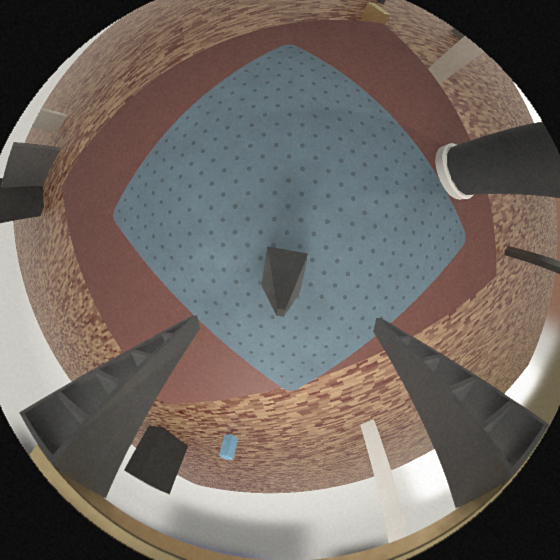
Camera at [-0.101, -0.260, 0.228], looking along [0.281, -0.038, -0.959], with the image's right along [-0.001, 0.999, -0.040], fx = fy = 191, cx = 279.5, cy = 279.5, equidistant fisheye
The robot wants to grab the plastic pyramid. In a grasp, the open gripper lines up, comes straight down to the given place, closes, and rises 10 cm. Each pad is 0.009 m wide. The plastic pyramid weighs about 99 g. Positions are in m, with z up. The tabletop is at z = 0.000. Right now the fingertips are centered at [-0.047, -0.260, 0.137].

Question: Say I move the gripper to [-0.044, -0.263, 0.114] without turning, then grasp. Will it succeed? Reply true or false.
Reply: true
